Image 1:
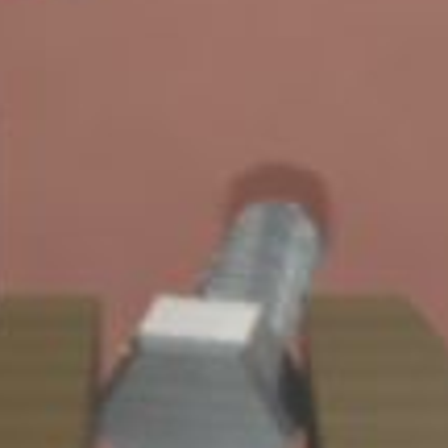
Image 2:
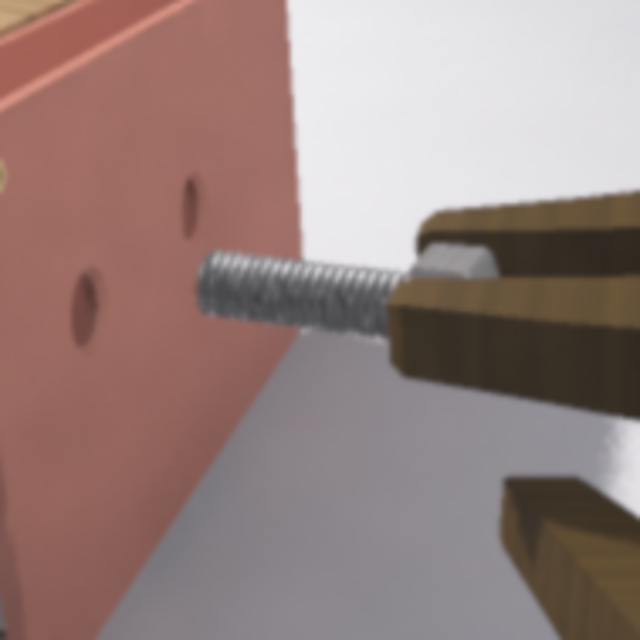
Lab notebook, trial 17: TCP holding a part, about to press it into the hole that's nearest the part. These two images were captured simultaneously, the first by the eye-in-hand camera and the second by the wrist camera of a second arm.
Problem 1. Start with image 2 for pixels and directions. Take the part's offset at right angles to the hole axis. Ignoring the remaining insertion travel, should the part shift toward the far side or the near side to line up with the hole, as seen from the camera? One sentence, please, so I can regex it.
It should shift toward the far side.
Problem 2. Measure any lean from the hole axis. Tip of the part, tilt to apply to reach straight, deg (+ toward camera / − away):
9°
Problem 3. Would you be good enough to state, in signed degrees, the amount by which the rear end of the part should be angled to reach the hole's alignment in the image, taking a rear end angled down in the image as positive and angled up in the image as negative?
-4°
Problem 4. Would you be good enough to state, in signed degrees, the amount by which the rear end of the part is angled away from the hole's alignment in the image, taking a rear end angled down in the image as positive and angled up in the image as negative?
+4°
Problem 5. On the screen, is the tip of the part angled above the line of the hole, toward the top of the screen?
Yes
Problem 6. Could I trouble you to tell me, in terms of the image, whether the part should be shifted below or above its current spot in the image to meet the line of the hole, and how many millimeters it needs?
Below, 4.1 mm
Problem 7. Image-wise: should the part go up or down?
Down
